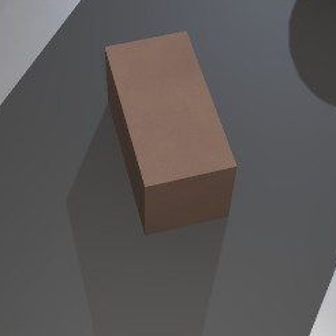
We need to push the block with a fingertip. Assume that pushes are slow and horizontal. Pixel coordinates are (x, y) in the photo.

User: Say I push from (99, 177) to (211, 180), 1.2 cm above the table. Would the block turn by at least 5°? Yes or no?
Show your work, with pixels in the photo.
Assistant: In the photo, it goes mostly right.
The center of mass is at (166, 131). Projected to the push's height, it's at (165, 144).
The push's line passes below the center of mass.
Pushing right, below the center of mass, turns it counterclockwise.
Answer: Yes
